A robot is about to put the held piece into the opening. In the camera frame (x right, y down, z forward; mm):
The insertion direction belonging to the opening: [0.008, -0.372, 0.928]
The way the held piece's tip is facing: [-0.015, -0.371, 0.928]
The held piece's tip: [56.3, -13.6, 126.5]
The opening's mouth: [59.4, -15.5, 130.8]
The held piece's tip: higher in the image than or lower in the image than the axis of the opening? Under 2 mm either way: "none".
none

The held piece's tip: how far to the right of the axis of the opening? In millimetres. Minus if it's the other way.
-3.0

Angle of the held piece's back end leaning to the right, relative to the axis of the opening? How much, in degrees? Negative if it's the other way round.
+1
